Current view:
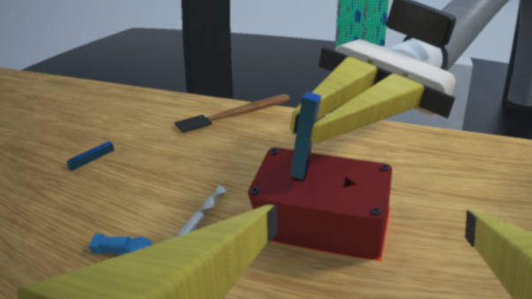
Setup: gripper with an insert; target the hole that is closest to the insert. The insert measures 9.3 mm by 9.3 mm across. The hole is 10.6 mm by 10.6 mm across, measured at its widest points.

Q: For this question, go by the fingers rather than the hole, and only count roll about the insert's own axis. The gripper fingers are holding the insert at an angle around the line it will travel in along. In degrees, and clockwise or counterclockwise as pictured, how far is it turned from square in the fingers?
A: 15 degrees, counterclockwise

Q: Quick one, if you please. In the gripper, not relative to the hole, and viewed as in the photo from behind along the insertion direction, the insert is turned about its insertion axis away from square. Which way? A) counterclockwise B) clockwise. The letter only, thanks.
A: A

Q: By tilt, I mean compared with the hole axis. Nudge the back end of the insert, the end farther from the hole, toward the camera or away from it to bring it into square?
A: Toward the camera

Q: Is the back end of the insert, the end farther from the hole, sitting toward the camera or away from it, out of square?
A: Away from it

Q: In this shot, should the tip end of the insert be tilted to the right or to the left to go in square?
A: It should be tilted to the right.

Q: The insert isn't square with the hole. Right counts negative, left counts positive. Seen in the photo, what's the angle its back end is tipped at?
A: -14°

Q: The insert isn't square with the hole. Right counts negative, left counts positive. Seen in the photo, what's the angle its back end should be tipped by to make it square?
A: 14°

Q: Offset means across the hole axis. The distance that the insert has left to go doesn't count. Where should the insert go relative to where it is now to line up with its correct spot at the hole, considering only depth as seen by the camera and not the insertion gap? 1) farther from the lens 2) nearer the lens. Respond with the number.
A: 1

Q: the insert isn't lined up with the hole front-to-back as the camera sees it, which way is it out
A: forward, toward the camera
